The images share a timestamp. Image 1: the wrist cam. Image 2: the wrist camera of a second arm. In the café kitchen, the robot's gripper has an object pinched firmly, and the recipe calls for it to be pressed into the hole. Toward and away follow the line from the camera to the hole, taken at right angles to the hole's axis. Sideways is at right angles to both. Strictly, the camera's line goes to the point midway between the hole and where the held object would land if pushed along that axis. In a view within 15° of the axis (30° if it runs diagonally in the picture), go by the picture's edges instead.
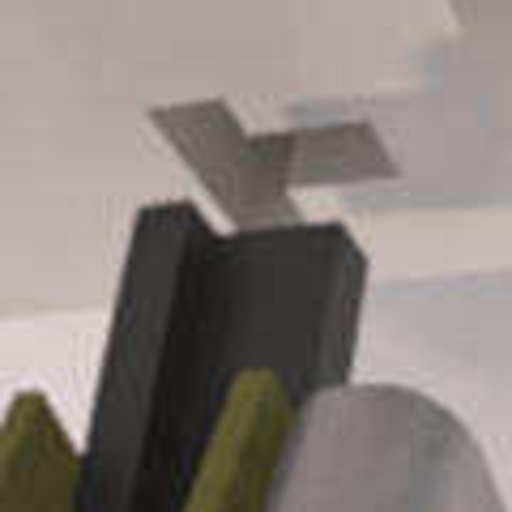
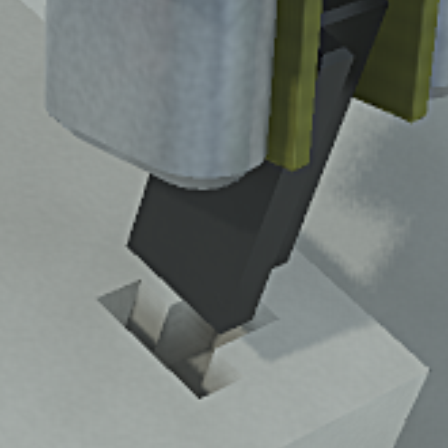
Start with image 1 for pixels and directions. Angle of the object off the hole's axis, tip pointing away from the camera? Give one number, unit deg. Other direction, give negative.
0
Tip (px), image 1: (269, 241)
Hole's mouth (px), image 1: (286, 161)
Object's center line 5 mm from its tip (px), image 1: (254, 315)
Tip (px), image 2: (220, 273)
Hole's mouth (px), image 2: (202, 322)
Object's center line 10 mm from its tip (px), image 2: (253, 184)
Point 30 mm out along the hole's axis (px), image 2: (304, 44)
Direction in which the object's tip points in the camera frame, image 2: [-0.27, 0.69, 0.67]
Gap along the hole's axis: 5.8 mm
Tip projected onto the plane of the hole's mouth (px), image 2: (202, 322)
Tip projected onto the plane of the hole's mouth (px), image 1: (286, 161)
